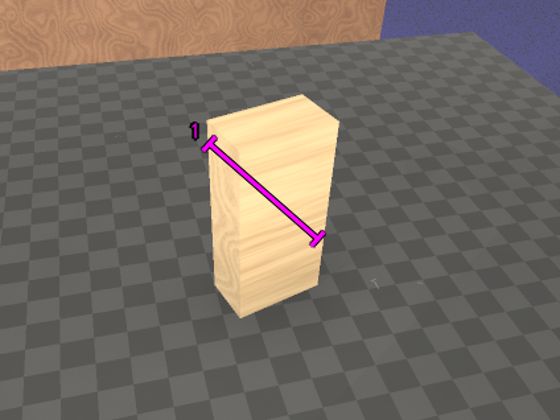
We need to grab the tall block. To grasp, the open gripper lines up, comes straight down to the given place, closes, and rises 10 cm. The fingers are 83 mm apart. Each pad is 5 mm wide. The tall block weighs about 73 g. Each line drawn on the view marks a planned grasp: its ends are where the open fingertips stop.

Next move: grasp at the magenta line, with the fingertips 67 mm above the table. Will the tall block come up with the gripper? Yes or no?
Yes
